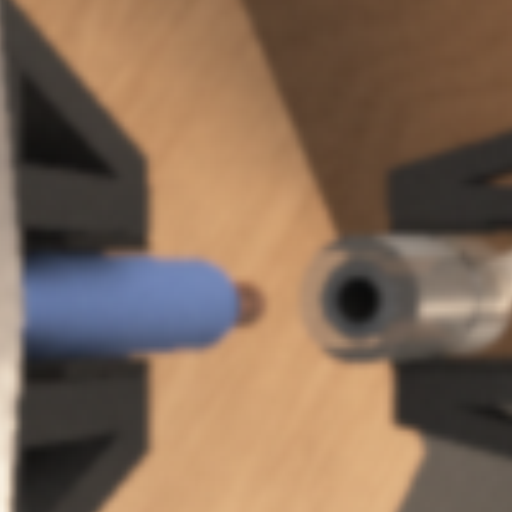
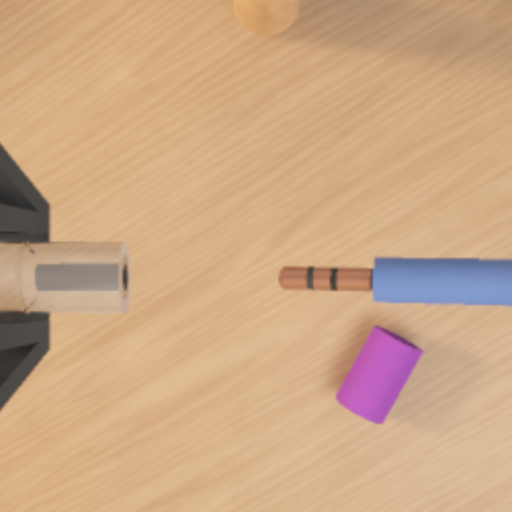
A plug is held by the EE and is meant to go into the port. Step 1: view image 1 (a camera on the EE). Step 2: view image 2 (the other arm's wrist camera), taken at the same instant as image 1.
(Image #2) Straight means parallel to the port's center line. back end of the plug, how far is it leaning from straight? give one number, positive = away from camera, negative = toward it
-8°
